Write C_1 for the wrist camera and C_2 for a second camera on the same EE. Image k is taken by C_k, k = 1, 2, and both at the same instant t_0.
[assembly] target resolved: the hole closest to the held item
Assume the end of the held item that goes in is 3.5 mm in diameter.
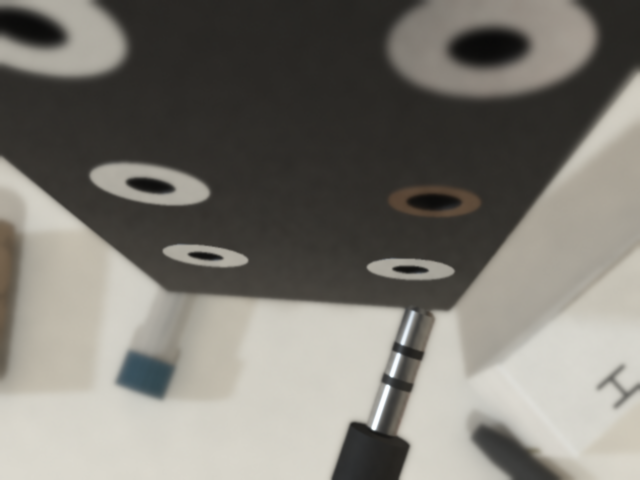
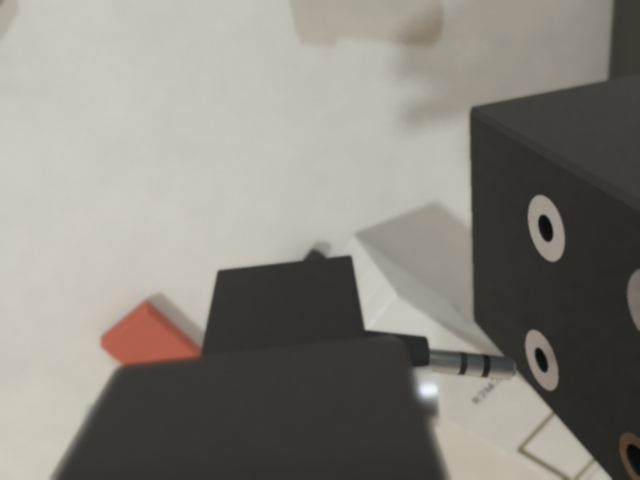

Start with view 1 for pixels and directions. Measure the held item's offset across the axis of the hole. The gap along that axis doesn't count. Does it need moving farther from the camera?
No.
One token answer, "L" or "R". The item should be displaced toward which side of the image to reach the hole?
L
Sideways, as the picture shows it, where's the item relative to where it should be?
Too far right
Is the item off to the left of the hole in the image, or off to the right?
It's off to the right.
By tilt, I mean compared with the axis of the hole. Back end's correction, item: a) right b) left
a
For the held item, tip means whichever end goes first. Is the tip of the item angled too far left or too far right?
Too far right
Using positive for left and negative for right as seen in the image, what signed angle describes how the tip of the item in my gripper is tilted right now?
-16°
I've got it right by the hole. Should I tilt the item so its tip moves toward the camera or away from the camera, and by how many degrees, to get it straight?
Tip away from the camera, 12°
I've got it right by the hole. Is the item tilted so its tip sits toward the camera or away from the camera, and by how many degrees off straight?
Tip toward the camera, 12°
